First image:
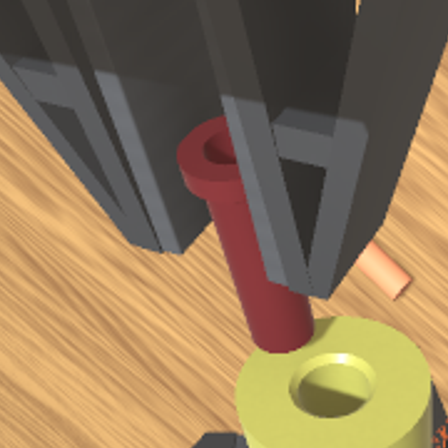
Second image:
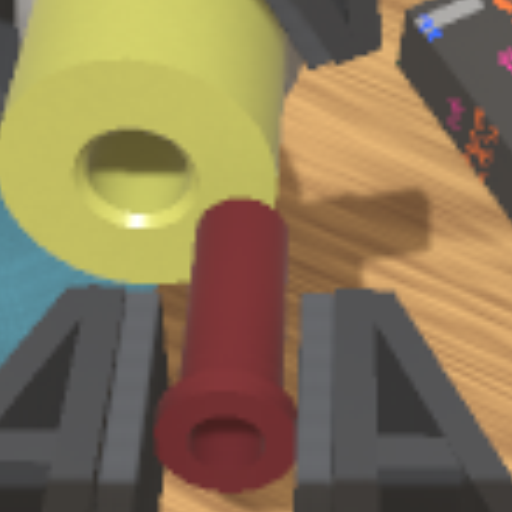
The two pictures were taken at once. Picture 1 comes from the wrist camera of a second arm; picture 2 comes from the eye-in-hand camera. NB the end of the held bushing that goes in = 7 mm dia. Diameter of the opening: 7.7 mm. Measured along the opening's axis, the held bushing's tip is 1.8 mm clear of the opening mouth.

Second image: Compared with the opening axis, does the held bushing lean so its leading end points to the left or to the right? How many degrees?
0 deg
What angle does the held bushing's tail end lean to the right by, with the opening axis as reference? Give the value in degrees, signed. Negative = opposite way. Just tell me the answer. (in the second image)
0
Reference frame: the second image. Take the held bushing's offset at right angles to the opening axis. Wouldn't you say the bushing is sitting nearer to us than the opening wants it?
No
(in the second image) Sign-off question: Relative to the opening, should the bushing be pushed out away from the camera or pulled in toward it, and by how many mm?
In toward the camera, 2 mm
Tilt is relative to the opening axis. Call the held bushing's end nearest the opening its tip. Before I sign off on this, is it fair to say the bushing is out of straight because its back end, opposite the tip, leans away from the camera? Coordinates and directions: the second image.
No
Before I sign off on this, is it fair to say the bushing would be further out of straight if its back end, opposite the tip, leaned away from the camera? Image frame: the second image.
No
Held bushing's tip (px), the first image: x=283, y=329
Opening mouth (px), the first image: x=332, y=384
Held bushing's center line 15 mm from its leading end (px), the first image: x=249, y=211
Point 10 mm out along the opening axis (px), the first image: x=320, y=311
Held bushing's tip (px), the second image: x=242, y=236
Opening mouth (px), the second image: x=136, y=180
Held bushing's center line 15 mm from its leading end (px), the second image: x=231, y=374
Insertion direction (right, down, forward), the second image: [0.03, -0.76, 0.65]
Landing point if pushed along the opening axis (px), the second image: x=243, y=220
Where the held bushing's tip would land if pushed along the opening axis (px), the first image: x=285, y=341
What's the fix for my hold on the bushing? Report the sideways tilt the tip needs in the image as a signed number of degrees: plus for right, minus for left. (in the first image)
-2°
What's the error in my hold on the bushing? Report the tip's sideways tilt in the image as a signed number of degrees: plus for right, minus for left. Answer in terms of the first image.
2°
